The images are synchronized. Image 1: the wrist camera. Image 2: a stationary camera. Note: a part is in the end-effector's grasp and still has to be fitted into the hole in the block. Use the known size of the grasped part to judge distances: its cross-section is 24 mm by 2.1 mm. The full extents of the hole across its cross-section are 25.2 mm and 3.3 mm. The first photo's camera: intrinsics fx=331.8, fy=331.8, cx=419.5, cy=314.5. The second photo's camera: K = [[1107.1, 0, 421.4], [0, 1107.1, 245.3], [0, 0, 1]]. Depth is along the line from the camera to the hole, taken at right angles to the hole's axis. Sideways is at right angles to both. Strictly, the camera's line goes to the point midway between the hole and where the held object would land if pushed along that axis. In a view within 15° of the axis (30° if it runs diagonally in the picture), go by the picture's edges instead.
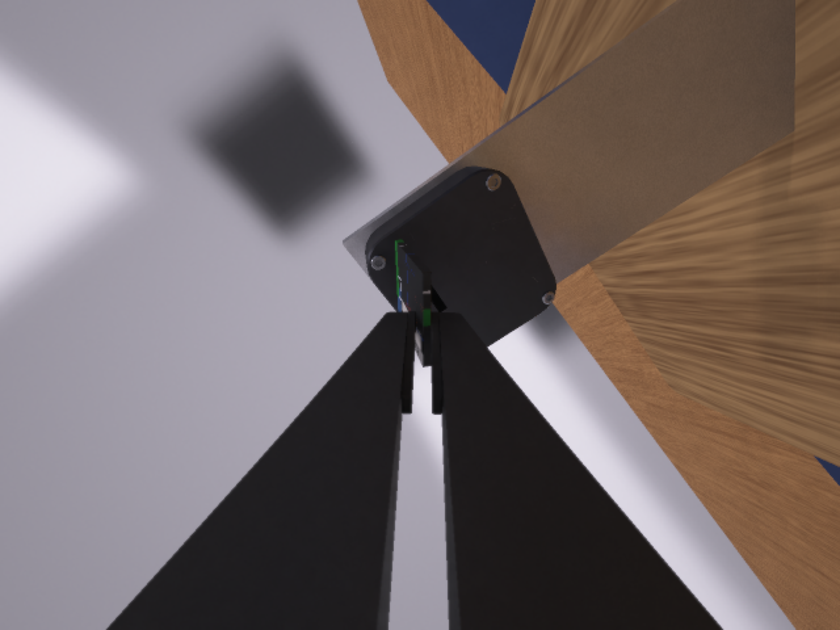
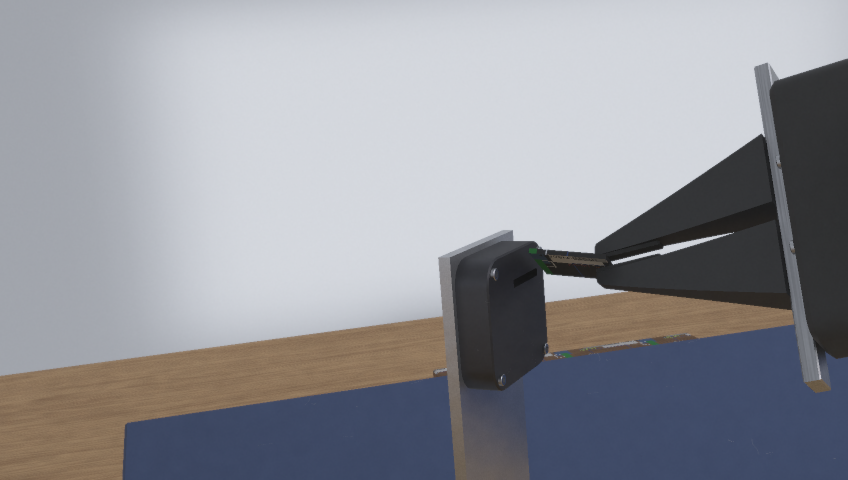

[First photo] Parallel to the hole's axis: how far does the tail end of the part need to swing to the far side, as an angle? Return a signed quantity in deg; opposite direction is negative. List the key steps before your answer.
Leading end at [399, 278]
30 mm back along its center line: [424, 319]
If it were straight, that would be at [417, 324]
The difference has a component of 0.9 px to the near side
At about 3.72 px/mm, that's 0.9 / 3.72 = 0.2 mm
Its tail end leans asin(0.2 / 30) = 0° that way
Answer: 0

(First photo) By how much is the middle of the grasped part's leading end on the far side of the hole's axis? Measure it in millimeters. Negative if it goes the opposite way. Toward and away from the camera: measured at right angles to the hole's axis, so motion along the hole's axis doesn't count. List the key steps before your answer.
The first photo: leading end at [399, 278], hole at [424, 283]
The second photo: leading end at [537, 261], hole at [525, 277]
Let g be the gap along the axis, d the offset away from the first photo's camera, and s the offset to the right in the first photo
s ≈ -6.5 mm
In the first photo it looks -5.0 mm out along the axis: 0.42 g + 0.91 d + 0.06 s = -5.0
In the second photo it looks 4.9 mm out along the axis: 0.93 g - 0.38 d + 0.01 s = 4.9
Solving: g = 2.8 mm, d = -6.3 mm
Answer: -6.3

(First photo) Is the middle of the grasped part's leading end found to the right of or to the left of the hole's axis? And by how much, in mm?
Left, 6.5 mm

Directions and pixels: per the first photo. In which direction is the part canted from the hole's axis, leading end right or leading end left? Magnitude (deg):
Left, 4°

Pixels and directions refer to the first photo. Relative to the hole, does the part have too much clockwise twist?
Yes.
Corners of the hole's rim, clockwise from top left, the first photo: [398, 255], [407, 249], [447, 307], [439, 313]
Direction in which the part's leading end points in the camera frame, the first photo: [-0.25, -0.41, 0.88]
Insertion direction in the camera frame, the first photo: [-0.19, -0.45, 0.87]
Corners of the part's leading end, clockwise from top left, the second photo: [529, 248], [547, 269], [546, 274], [528, 253]
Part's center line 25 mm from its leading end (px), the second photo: [596, 266]
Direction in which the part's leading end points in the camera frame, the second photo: [-0.89, -0.07, 0.45]
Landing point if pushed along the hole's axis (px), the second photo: [531, 261]
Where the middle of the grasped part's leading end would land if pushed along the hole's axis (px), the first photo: [398, 275]

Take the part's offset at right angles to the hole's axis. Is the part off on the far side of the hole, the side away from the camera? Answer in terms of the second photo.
Yes

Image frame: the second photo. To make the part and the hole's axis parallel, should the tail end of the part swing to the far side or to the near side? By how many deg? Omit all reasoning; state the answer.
Near side, 1°
